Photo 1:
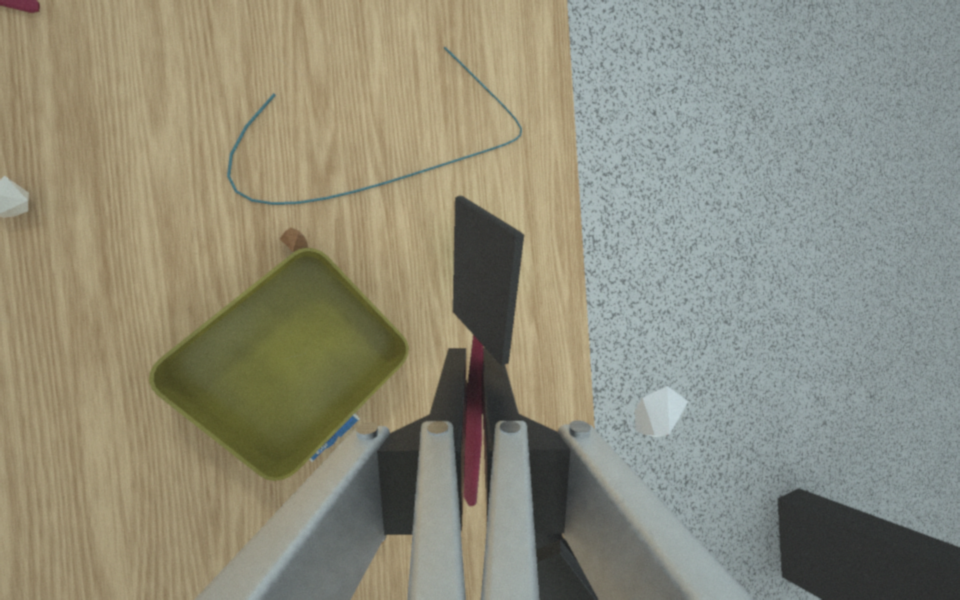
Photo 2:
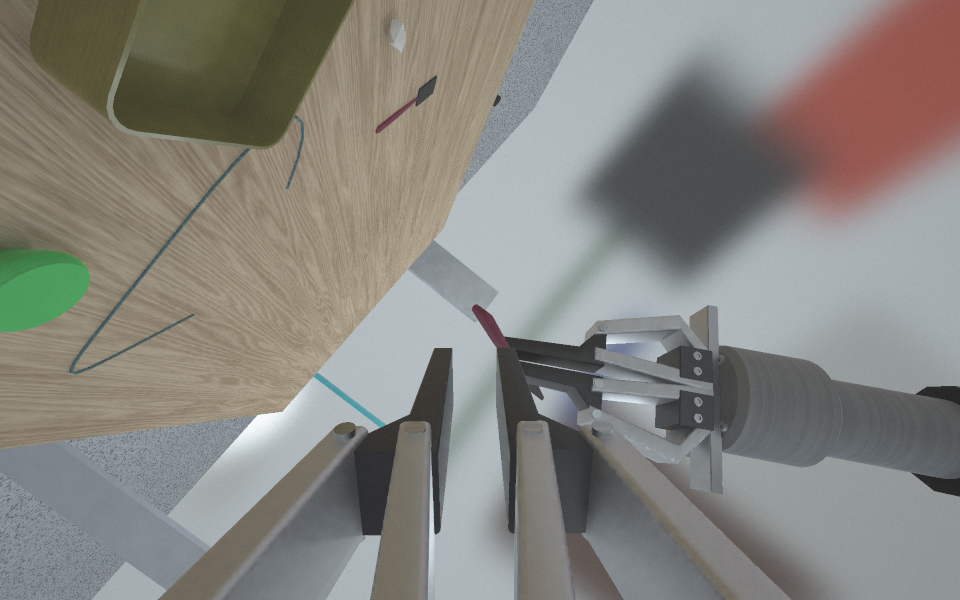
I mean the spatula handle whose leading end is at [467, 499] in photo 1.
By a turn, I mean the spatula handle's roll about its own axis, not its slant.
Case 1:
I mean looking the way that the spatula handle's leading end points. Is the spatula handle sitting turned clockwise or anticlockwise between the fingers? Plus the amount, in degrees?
30° anticlockwise

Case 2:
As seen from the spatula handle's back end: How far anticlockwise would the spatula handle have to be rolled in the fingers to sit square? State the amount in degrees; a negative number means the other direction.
-30

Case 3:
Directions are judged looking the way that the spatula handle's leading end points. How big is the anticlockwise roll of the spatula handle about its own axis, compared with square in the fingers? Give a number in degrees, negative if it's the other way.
30

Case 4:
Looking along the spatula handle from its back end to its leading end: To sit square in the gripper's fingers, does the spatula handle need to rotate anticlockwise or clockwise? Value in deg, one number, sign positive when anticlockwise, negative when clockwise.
-30
